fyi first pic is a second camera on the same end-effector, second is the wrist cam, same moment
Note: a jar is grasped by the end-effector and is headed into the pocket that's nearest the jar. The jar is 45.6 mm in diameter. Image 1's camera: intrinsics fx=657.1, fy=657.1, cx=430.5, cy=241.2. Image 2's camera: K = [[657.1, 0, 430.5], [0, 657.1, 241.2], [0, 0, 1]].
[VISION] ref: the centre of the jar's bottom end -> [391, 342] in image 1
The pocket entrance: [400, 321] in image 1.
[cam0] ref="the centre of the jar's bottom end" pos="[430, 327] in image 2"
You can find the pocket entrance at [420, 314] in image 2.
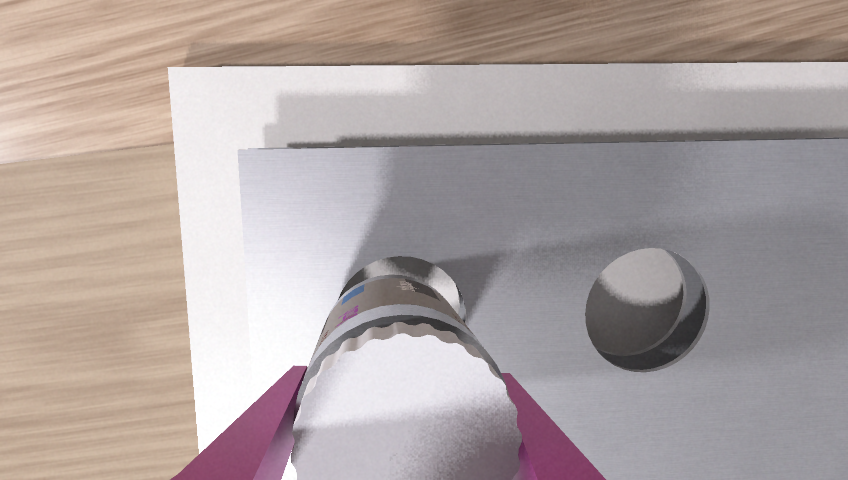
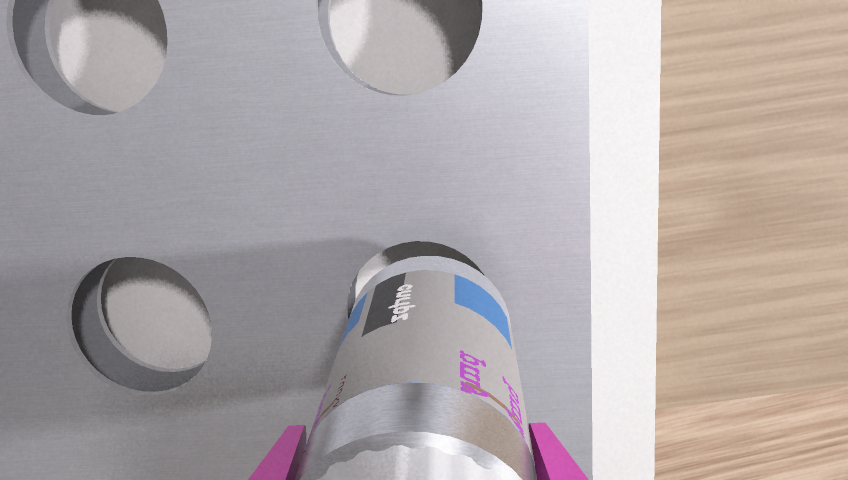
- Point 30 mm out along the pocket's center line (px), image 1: [404, 349]
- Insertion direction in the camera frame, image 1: [-0.09, -0.17, 0.98]
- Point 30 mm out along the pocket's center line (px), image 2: [415, 351]
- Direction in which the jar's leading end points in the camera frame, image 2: [0.04, -0.34, 0.94]
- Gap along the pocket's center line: 17.3 mm
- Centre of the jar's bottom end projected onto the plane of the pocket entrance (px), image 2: [432, 307]
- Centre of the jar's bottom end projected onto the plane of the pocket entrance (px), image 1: [390, 327]
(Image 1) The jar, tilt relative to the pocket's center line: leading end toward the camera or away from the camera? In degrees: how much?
Away, 6 degrees
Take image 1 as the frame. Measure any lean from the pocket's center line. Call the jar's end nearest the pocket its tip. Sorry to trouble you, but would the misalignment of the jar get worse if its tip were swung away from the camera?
Yes
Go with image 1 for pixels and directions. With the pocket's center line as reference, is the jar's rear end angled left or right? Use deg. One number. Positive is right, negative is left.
+1
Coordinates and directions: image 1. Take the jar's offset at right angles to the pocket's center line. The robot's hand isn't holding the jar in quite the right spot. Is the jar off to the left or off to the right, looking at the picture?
It's off to the left.
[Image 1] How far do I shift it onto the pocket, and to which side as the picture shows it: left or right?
3.9 mm to the right
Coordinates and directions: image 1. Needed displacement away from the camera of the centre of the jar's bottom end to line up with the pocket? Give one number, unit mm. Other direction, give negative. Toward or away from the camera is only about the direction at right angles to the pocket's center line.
-1.7
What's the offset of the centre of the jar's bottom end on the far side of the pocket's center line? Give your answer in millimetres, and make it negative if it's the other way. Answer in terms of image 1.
+1.7
